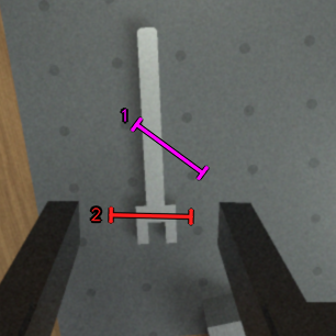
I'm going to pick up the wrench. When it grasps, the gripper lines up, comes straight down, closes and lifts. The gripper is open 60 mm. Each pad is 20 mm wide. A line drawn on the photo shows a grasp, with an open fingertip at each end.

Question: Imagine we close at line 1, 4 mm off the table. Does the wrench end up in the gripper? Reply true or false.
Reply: false
